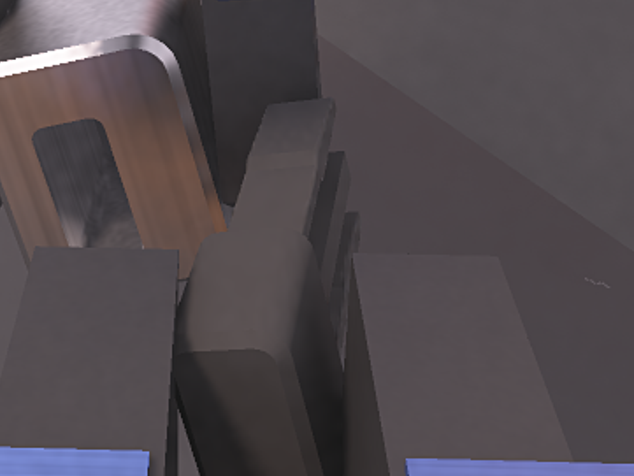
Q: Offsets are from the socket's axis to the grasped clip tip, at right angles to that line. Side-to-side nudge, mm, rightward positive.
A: -25 mm
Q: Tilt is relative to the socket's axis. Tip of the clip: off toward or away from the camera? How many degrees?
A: Toward, 4°
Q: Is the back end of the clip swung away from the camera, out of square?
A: Yes
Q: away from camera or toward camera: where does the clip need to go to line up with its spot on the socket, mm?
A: away from camera, 8 mm
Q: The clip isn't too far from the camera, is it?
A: No, it isn't.
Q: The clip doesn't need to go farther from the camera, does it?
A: Yes, it does.
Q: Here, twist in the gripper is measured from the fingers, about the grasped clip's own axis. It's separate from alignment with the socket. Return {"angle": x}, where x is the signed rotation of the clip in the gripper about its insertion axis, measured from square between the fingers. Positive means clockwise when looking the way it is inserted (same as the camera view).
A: {"angle": -15}
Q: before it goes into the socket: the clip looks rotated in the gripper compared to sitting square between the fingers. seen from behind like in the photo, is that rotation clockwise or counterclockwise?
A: counterclockwise
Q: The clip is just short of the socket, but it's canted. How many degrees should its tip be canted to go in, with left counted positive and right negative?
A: +9°
